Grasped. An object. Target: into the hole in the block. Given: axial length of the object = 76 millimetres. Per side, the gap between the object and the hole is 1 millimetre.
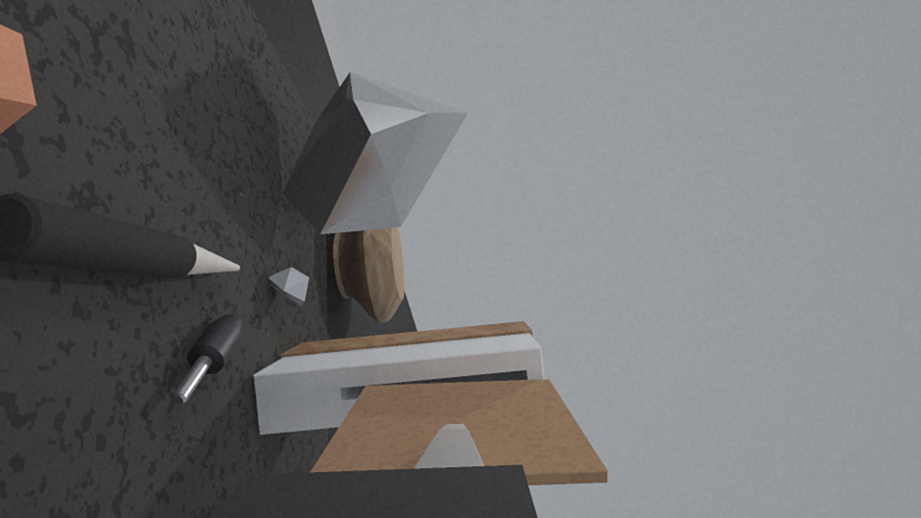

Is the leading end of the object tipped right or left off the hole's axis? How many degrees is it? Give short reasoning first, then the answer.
Leading end at (457, 385)
30 mm back along its center line: (457, 413)
If it were straight, that would be at (456, 410)
The difference has a component of 0.2 px right
At about 3.12 px/mm, that's 0.2 / 3.12 = 0.1 mm
Its tail end leans asin(0.1 / 30) = 0° that way
So: 0°

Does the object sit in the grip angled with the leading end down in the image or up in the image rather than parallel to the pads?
up

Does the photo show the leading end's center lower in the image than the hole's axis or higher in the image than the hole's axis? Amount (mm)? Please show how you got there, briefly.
Leading end at (457, 385), hole at (434, 385)
Gap along the axis ≈ 1.4 mm
Pushed straight in, it lands at (457, 384)
Its miss has a component of 0.3 px up in the image
Scale that way ≈ 2.61 px/mm
Offset = 0.3 / 2.61 = 0.1 mm
So: higher, 0.1 mm

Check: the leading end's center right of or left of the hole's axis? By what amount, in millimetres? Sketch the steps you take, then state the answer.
Leading end at (457, 385), hole at (434, 385)
Gap along the axis ≈ 1.4 mm
Pushed straight in, it lands at (457, 384)
Its miss has a component of 23.5 px right
Scale that way ≈ 2.61 px/mm
Offset = 23.5 / 2.61 = 9.0 mm
So: right, 9.0 mm

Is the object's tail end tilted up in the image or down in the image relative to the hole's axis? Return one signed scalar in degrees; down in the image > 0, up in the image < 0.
2

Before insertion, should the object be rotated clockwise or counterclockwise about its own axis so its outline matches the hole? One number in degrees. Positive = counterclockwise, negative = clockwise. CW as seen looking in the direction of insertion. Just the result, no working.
3

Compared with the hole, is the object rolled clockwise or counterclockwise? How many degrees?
clockwise, 3°

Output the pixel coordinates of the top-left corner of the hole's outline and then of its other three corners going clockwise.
(340, 388), (526, 369), (528, 382), (341, 400)

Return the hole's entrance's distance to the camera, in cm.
19.9 cm

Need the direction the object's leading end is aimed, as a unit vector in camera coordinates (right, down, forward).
[0.00, -0.04, 1.00]

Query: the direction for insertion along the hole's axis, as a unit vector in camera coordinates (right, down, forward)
[0.00, -0.01, 1.00]
